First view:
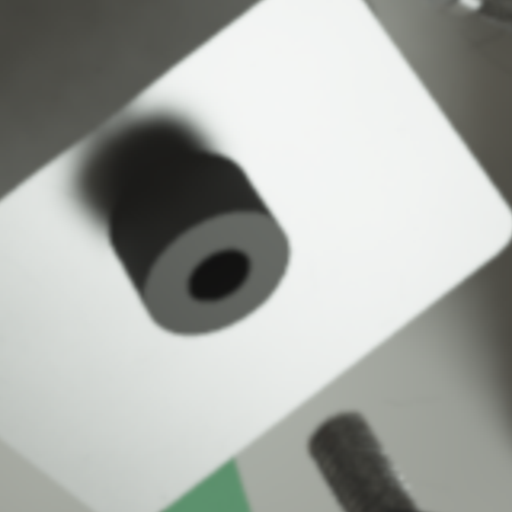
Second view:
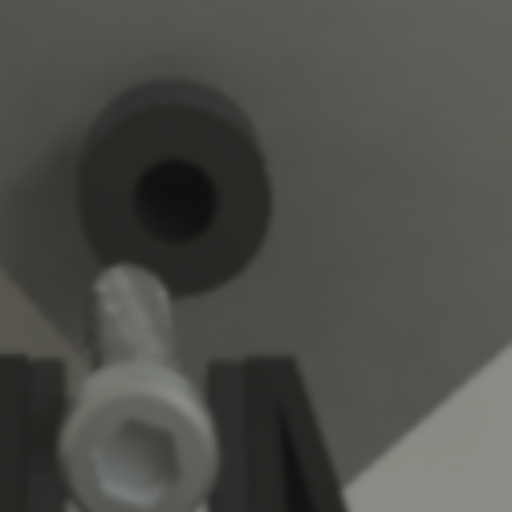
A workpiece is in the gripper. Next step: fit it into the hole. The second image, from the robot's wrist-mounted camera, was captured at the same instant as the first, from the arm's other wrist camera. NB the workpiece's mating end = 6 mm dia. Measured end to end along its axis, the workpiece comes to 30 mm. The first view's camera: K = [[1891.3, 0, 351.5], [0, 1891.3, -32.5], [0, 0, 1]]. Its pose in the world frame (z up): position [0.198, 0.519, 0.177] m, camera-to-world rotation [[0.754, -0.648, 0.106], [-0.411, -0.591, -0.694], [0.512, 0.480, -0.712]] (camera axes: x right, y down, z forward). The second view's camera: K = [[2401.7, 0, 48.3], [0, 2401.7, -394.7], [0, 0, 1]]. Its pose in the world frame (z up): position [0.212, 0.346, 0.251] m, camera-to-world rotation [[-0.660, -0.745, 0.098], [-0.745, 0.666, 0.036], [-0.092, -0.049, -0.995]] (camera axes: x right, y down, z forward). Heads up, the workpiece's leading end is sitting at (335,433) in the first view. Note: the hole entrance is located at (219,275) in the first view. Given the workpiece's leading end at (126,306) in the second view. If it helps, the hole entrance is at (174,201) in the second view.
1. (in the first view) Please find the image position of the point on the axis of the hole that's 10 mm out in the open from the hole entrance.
(261,344)
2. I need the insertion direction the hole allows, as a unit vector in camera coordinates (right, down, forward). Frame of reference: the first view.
[-0.45, -0.53, 0.72]
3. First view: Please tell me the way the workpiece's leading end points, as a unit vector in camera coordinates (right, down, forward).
[-0.44, -0.56, 0.70]
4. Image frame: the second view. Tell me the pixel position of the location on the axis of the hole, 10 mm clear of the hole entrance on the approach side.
(177,235)
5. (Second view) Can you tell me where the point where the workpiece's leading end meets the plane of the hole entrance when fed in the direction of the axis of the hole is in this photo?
(127,210)
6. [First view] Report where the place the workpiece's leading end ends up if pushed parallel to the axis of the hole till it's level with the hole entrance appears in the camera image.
(219,246)
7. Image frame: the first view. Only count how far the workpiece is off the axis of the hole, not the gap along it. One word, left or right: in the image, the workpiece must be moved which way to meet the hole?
left
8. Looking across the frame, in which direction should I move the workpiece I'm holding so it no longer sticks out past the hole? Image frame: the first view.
To the left.
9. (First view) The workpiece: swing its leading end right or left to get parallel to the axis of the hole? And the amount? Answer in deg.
0.7 degrees left
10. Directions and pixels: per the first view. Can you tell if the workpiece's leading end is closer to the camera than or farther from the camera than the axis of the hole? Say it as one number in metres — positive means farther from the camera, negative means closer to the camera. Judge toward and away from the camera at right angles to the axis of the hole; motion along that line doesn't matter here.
-0.0036
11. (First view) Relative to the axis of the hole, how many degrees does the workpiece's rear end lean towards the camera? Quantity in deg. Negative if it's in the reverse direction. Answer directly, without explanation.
-1.3
